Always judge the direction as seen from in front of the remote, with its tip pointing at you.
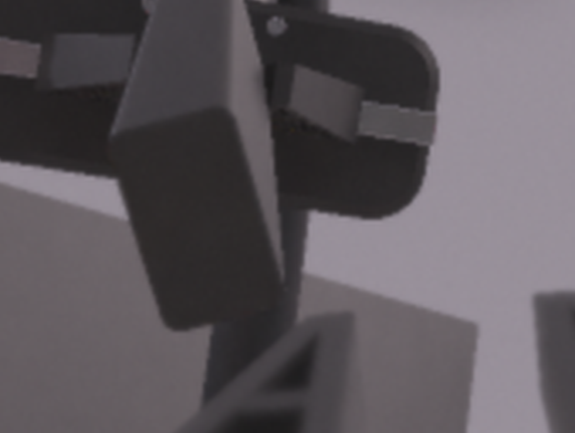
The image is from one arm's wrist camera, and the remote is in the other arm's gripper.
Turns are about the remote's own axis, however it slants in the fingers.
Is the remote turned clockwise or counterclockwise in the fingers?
Counterclockwise
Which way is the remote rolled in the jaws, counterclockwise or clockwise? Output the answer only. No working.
Counterclockwise
